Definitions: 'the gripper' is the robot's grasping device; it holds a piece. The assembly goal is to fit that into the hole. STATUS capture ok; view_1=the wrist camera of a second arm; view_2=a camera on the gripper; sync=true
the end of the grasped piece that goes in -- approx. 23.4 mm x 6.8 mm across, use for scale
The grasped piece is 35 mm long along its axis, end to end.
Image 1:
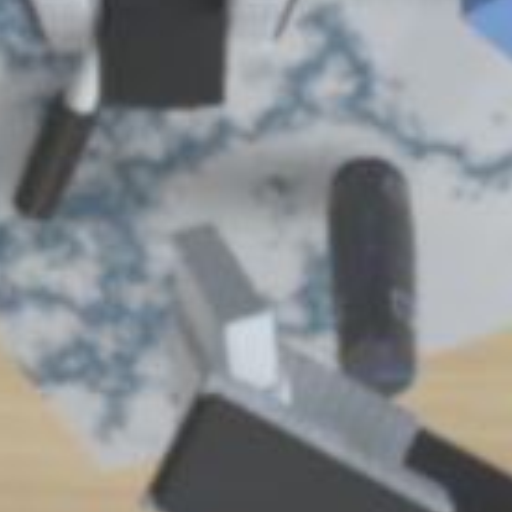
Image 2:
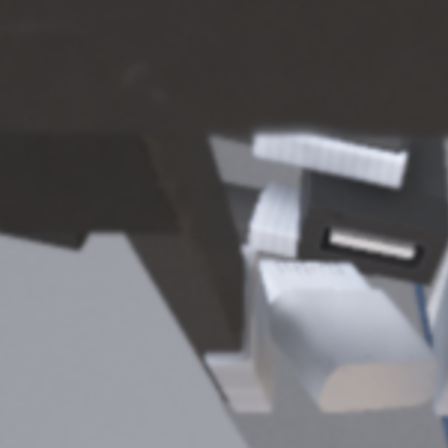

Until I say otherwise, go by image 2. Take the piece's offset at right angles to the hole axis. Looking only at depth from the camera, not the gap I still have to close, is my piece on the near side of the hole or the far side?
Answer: It's on the near side.

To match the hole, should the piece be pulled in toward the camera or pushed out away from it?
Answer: Pushed out

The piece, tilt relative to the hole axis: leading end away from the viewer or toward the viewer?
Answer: Away

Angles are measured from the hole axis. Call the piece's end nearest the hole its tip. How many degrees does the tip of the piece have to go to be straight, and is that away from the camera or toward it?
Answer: 5°, toward the camera

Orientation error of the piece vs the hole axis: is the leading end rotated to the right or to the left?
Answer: Left

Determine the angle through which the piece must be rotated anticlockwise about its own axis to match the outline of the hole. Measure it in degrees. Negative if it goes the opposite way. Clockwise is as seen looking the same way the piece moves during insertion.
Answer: 8

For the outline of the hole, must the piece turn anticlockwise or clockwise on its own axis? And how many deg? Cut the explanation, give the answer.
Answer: 8 deg anticlockwise

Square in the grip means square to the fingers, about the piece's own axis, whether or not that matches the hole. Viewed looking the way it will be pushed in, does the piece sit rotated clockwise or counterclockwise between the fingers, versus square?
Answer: clockwise
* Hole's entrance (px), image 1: [154, 108]
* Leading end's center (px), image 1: [217, 269]
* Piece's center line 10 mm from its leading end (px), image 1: [223, 329]
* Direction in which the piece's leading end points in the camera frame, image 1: [-0.10, -0.90, -0.43]
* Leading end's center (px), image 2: [299, 277]
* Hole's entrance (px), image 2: [372, 248]
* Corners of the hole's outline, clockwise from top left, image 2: [325, 225], [427, 246], [418, 270], [318, 249]
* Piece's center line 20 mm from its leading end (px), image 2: [346, 336]
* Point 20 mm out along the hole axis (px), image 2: [373, 311]
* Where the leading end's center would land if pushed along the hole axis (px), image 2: [304, 207]
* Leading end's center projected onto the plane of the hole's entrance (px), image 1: [220, 106]
